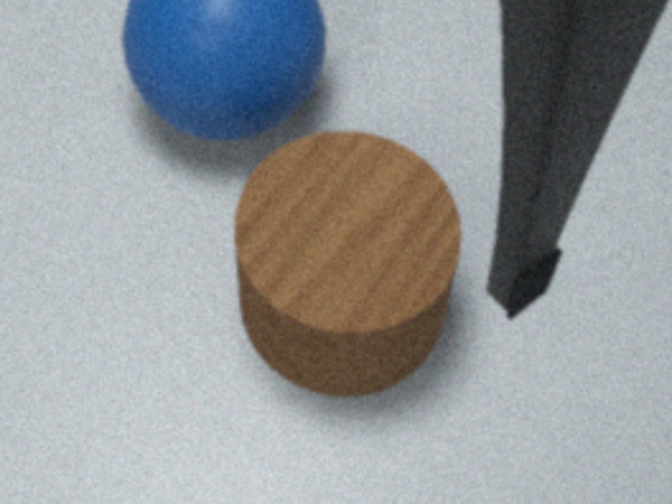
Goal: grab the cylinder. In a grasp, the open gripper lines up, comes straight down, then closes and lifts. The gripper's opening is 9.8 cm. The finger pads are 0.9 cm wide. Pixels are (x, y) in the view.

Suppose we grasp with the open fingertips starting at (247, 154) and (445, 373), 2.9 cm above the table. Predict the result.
It's held firmly, and lifts cleanly.
